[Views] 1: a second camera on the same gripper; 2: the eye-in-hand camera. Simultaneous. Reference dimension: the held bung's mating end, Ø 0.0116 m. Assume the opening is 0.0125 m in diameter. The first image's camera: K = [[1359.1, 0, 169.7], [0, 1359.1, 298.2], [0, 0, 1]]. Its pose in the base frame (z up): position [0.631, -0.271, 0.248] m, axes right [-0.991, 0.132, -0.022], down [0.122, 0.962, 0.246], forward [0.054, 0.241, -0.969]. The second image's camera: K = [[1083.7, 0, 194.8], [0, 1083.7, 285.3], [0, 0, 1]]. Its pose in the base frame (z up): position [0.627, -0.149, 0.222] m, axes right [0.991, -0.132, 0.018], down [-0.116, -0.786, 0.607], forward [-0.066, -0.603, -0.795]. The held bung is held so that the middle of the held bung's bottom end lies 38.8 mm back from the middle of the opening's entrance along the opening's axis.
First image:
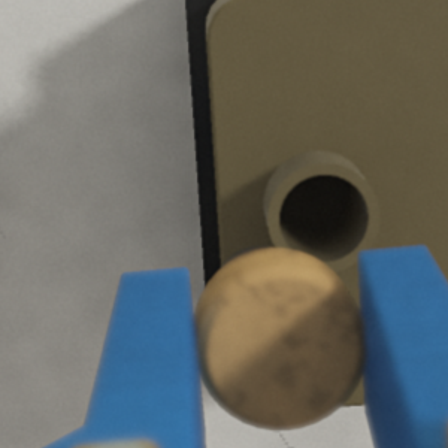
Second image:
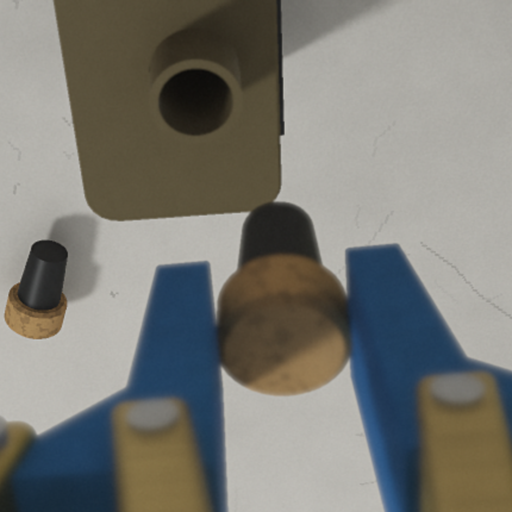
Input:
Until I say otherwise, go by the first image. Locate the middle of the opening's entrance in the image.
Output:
(323, 218)

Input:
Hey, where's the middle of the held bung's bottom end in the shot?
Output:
(259, 289)

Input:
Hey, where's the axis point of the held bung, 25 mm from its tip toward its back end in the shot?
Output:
(283, 351)

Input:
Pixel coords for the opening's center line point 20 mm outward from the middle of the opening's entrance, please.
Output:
(337, 248)

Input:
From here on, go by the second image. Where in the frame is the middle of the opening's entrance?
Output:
(195, 102)

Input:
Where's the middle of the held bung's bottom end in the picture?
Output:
(277, 231)

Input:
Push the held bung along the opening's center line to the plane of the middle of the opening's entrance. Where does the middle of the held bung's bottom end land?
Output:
(259, 98)

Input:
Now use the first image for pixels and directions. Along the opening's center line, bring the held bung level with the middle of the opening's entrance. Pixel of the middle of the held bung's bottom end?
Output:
(247, 222)

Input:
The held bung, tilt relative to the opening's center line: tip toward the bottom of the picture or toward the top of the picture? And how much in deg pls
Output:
0 degrees

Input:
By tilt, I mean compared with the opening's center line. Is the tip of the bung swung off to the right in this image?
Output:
No.

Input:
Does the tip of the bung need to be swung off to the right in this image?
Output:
Yes.

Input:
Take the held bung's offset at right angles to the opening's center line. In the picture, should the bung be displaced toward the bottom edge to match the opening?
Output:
No
